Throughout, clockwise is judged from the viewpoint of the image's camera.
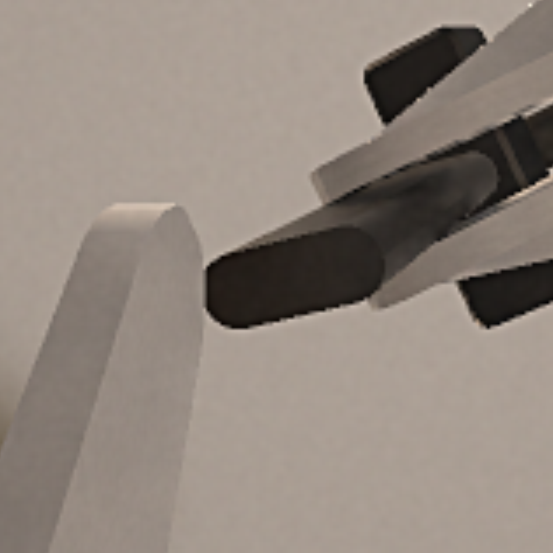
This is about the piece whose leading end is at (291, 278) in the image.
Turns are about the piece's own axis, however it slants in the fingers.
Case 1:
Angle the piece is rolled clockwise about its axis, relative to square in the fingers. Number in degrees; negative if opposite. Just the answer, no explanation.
11.5
